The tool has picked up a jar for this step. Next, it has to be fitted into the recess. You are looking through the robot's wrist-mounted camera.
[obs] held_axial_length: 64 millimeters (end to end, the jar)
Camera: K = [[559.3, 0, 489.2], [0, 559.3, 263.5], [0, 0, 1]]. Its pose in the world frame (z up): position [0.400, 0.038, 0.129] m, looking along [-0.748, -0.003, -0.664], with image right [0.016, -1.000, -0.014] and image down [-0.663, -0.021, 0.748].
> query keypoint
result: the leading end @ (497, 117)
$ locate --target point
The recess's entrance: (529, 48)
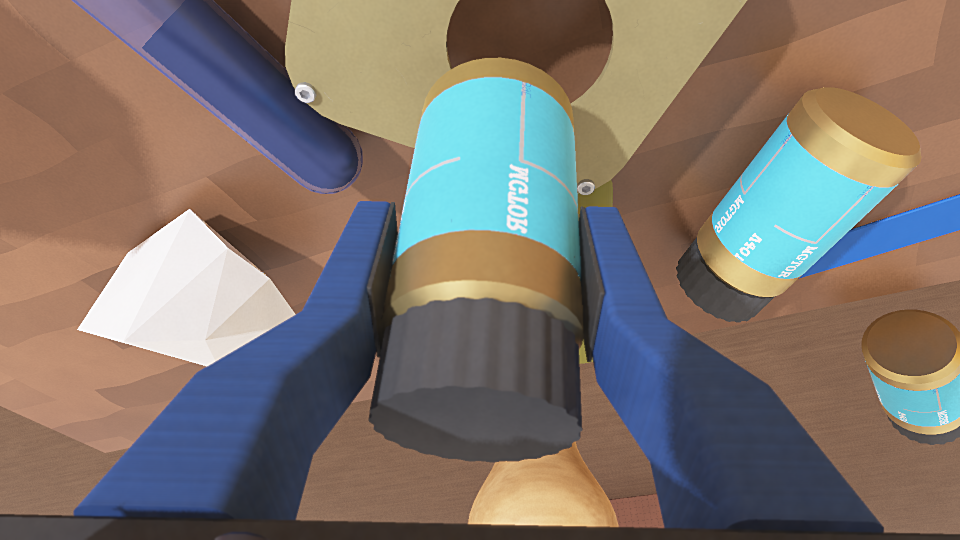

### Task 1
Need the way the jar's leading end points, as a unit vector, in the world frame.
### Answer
[0.10, -0.04, -0.99]

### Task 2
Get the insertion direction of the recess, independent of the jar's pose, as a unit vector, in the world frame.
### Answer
[0.00, 0.00, -1.00]

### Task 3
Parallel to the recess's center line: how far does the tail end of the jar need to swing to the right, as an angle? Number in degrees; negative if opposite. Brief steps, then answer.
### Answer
Leading end at (497, 117)
50 mm back along its center line: (481, 337)
If it were straight, that would be at (496, 320)
The difference has a component of 16.7 px to the left
At about 6.88 px/mm, that's 16.7 / 6.88 = 2.4 mm
Its tail end leans asin(2.4 / 50) = 3° that way, so its leading end points to the right
Answer: +3

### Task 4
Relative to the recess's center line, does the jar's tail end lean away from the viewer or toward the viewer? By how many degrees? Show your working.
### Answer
If it were straight, the jar would be seen about 34° from end-on
It's seen about 39° from end-on
Its tail end leans 39 - 34 = 5° away from the viewer, so its leading end points toward the viewer
Answer: 5° away

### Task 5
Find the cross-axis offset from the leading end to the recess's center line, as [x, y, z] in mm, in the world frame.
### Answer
[9.0, -6.1, 0.0]

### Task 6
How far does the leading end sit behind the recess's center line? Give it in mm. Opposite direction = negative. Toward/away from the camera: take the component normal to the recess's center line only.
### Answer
+8.6

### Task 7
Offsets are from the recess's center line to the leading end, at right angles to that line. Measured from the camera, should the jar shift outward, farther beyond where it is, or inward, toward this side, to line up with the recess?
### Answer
Inward

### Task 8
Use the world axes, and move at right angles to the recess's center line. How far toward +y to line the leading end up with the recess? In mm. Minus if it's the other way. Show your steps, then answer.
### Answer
Move to the right ≈ 6.7 mm, along [0.07, -1.00, 0.00]
Move away from the viewer ≈ -8.6 mm, along [-1.00, -0.07, 0.00]
y: 6.7 × -1.0 + -8.6 × -0.07 = -6.1 mm
Answer: -6.1
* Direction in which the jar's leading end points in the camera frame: [0.06, -0.81, 0.59]
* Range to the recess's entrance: 12.1 cm
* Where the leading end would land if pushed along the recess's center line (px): (498, 88)
